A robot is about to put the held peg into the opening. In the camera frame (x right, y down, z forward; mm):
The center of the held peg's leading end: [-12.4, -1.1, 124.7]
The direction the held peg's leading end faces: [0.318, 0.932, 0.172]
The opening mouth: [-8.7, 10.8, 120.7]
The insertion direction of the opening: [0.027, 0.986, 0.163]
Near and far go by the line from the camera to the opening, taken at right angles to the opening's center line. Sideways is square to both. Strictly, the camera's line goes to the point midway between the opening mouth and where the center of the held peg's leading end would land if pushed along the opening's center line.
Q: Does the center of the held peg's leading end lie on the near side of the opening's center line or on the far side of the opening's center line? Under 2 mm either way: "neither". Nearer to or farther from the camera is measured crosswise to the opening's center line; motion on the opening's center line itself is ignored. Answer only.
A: Far side
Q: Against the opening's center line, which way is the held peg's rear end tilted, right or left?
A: Left
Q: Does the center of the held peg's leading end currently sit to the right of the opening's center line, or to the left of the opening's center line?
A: Left
